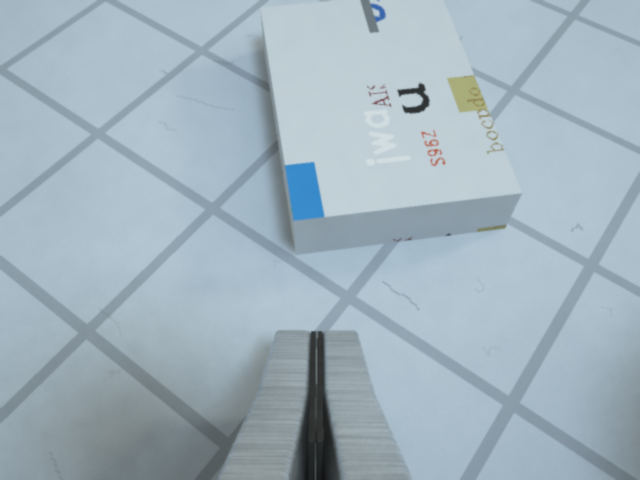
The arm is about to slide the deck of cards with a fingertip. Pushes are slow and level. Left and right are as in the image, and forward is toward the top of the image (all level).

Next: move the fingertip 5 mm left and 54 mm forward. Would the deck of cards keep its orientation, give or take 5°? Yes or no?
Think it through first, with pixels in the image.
The push goes from (316, 373) to (299, 187).
In the image, it goes mostly up.
The center of mass is at (374, 110).
The push's line passes left of the center of mass.
Pushing up, left of the center of mass, turns it clockwise.
Answer: No
